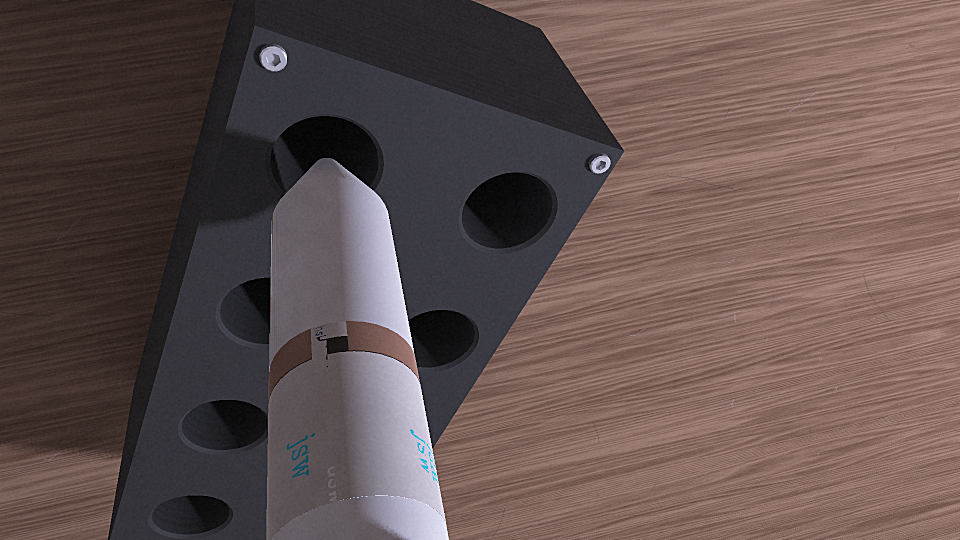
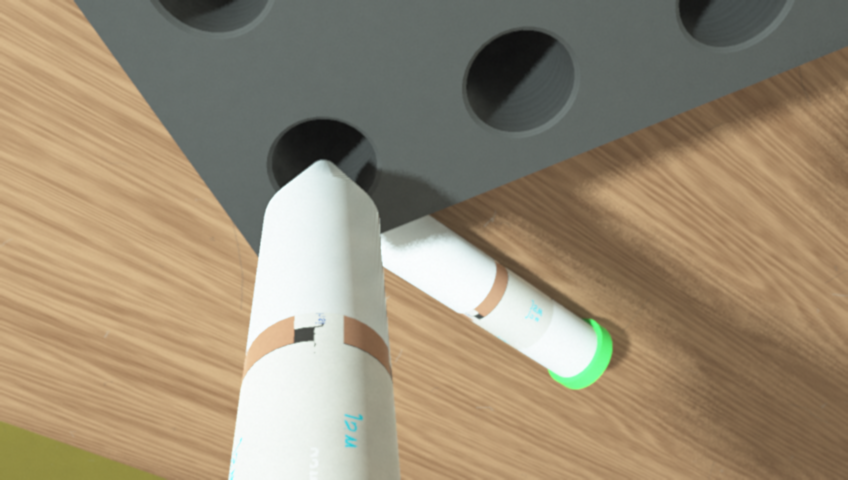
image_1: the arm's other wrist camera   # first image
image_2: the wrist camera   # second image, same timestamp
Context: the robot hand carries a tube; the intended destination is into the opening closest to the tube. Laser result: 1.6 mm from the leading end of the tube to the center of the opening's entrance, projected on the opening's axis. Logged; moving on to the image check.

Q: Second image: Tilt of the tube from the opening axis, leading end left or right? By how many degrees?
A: Left, 1 degree
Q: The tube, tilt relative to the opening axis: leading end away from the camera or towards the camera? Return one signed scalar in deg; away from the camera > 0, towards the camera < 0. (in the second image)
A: -1
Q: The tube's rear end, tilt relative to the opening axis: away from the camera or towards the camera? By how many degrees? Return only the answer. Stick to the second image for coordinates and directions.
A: Away, 1 degree
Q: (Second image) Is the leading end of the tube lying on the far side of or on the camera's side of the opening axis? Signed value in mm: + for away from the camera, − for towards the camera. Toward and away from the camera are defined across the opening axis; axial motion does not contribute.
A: 0
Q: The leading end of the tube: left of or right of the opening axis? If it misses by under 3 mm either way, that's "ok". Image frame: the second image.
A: ok
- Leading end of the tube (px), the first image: (326, 169)
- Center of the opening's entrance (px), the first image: (325, 165)
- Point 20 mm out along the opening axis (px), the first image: (331, 212)
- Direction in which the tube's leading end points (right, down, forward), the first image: [-0.21, -0.65, 0.73]
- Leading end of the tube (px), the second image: (323, 171)
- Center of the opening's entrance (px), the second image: (324, 168)
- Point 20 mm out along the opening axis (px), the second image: (322, 211)
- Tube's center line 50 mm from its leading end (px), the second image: (320, 299)
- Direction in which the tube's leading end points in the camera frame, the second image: [-0.09, -0.59, 0.80]
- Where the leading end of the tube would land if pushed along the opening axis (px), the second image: (324, 168)
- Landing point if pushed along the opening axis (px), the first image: (326, 165)
